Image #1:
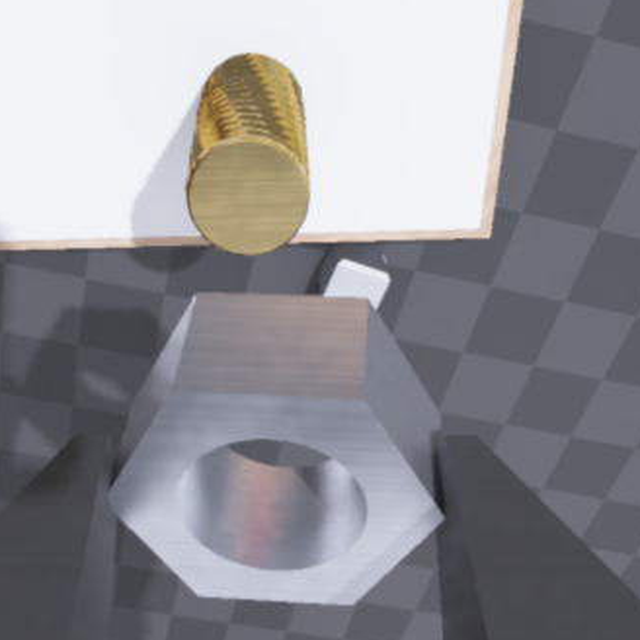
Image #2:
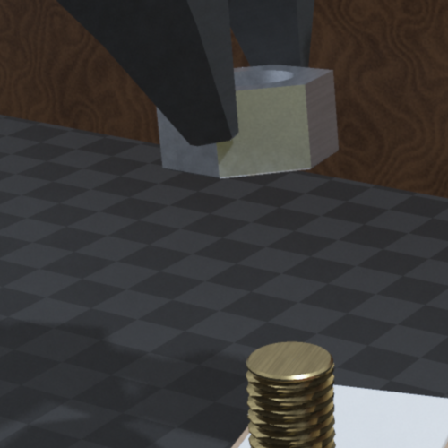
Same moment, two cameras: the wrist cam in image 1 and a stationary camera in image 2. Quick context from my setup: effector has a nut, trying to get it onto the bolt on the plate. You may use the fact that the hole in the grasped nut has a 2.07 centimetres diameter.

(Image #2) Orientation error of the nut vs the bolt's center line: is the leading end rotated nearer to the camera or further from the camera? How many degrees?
Nearer, 7 deg

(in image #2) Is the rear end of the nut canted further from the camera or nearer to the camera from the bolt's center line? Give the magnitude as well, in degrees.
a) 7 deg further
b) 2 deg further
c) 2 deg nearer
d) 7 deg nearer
a

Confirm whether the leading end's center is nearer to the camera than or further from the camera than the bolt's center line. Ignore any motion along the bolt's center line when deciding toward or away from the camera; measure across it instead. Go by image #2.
Nearer

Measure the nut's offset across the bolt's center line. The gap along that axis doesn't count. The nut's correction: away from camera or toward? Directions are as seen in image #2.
Away from the camera.

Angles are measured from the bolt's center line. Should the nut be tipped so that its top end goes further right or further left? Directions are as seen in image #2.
right
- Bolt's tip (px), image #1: [248, 200]
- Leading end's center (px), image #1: [284, 406]
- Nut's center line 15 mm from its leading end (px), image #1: [273, 496]
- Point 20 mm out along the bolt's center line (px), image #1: [245, 261]
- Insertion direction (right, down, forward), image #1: [0.00, -0.66, 0.75]
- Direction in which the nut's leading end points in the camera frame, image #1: [0.10, -0.72, 0.69]
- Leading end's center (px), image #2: [251, 159]
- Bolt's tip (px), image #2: [289, 358]
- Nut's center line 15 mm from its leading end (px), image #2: [245, 87]
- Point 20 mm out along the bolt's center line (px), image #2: [287, 274]
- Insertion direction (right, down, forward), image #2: [-0.01, 0.91, 0.41]
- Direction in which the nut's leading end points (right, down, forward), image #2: [0.05, 0.95, 0.30]
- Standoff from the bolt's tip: 47.0 mm
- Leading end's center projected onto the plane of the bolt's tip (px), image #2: [259, 364]
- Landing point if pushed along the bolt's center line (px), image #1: [280, 232]

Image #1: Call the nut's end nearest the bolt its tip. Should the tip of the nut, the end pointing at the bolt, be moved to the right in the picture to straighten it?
No
